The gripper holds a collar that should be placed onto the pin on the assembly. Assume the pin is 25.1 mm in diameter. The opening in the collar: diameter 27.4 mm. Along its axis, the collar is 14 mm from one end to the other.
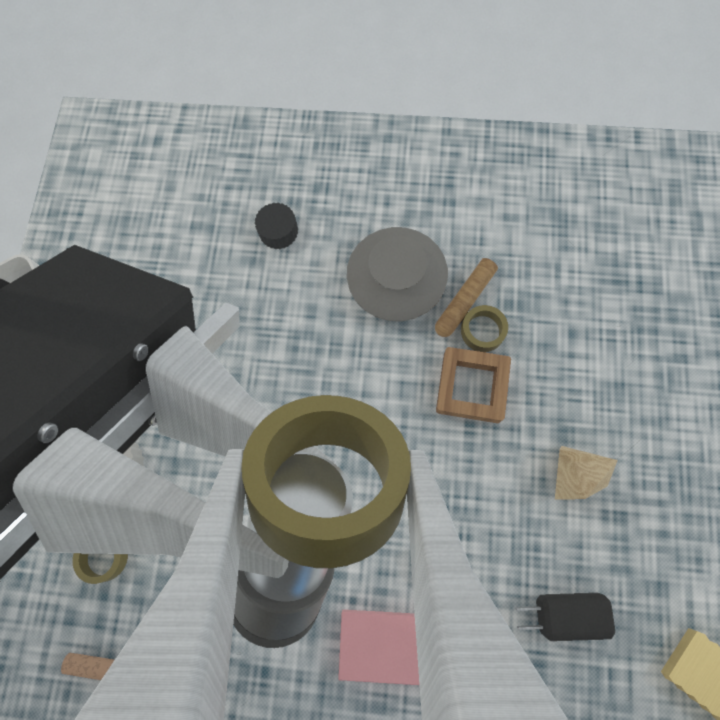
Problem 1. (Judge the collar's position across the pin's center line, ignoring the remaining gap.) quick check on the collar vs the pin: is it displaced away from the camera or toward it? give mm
toward the camera, 1 mm
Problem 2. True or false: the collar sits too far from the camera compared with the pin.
False
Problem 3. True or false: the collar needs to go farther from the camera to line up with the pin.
True
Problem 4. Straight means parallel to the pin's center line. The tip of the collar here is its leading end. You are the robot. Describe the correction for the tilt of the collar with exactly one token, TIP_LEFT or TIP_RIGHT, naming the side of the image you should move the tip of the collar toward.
TIP_LEFT
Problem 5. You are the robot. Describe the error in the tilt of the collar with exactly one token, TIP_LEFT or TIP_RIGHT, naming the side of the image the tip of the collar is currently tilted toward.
TIP_RIGHT
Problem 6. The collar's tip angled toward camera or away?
away
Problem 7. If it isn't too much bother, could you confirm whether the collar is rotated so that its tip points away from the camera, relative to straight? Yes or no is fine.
Yes
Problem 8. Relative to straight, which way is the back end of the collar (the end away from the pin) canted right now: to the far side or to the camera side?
Camera side
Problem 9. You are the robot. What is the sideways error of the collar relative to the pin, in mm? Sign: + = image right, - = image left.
+5 mm
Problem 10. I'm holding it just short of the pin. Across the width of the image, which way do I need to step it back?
To the left.
